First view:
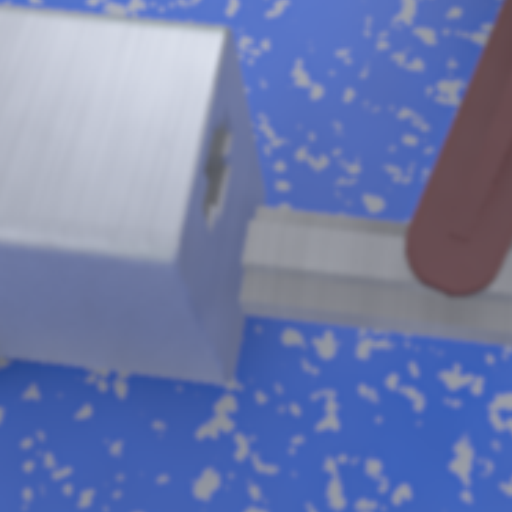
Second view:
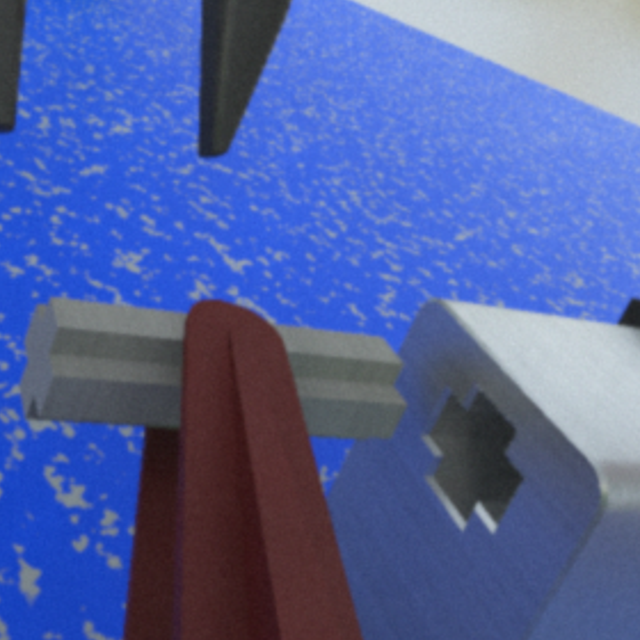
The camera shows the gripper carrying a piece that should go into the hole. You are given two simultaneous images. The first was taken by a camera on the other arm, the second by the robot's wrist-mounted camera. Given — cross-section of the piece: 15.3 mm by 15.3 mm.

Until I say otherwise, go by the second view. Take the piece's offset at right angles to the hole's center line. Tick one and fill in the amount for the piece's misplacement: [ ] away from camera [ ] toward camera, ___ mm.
Away from camera, 12 mm
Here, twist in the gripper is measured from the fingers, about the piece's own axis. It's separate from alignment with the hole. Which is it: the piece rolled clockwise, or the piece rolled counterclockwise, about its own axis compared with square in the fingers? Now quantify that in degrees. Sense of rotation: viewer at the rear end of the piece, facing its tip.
0°
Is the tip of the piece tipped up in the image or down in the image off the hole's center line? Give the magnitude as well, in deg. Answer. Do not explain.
0°
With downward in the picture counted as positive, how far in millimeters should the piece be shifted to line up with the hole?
+9 mm
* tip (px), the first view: x=251, y=259
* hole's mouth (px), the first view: x=218, y=167
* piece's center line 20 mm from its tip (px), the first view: x=377, y=274
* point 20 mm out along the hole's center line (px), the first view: x=337, y=180
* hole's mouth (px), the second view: x=468, y=455
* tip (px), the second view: x=374, y=388
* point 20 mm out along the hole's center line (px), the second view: x=362, y=449
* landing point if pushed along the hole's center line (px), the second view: x=413, y=391
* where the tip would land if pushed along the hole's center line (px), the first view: x=200, y=253
